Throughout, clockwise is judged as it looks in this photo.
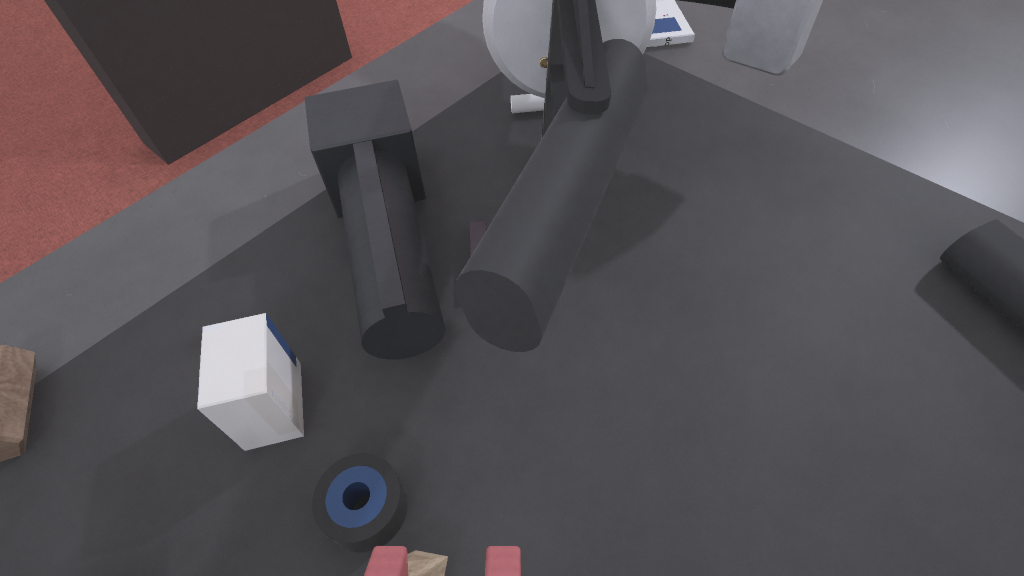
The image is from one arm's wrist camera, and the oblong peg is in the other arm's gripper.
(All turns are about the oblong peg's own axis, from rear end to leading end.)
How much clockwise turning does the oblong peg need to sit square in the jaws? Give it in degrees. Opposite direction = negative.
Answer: 17
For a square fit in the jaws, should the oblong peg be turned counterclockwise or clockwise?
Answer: Clockwise
